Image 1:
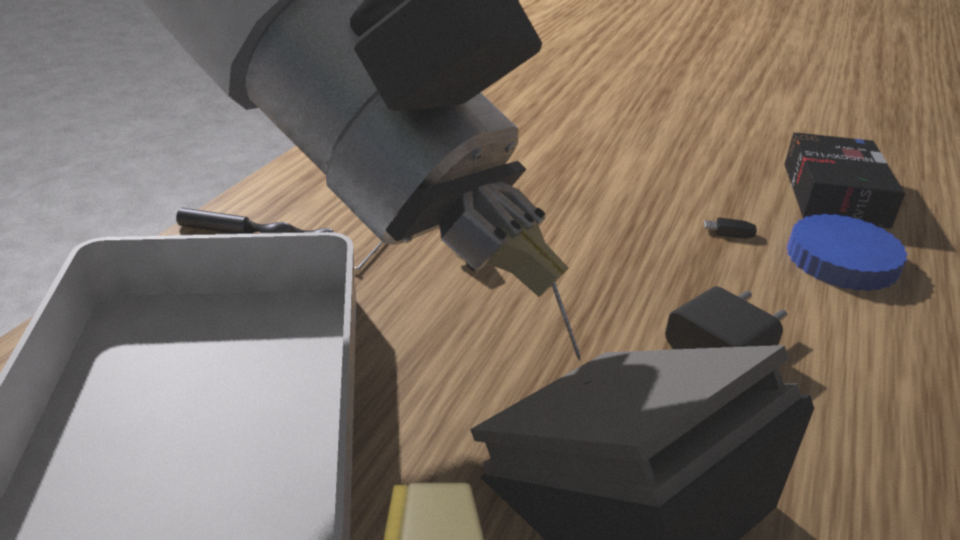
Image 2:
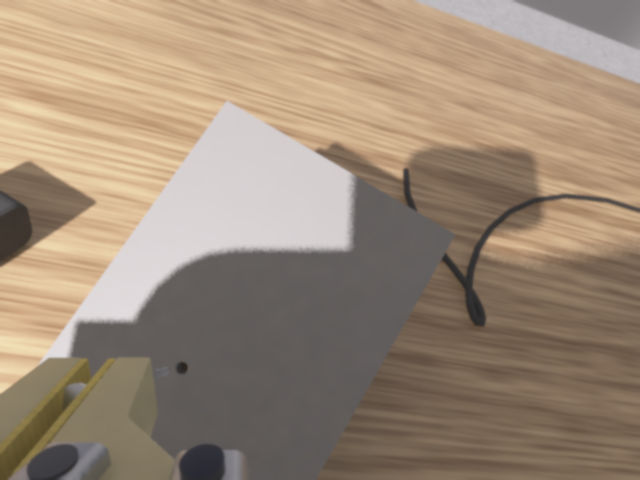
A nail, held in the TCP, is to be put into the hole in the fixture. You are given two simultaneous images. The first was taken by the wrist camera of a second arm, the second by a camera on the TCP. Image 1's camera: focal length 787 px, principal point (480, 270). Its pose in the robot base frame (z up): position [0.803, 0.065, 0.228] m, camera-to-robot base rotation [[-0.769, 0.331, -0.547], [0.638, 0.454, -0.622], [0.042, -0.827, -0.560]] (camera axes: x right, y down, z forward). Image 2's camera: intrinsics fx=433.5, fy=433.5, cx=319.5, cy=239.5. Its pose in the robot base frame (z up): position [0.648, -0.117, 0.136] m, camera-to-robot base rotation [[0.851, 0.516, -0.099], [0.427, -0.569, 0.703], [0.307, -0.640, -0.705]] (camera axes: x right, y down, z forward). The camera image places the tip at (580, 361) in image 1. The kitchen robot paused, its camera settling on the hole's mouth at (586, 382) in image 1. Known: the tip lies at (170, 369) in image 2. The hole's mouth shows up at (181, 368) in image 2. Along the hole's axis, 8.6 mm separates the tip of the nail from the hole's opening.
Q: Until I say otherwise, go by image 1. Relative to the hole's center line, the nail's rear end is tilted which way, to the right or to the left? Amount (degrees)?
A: 0°
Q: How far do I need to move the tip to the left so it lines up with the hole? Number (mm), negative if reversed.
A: 0
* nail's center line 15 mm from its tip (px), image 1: (567, 324)
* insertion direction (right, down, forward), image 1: [0.34, 0.94, 0.09]
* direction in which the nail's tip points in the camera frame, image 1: [0.33, 0.94, 0.09]
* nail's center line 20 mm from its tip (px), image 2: (133, 380)
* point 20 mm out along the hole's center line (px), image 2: (151, 378)
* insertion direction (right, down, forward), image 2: [0.00, 0.19, 0.98]
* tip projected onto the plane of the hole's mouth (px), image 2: (181, 366)
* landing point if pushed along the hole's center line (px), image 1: (587, 382)
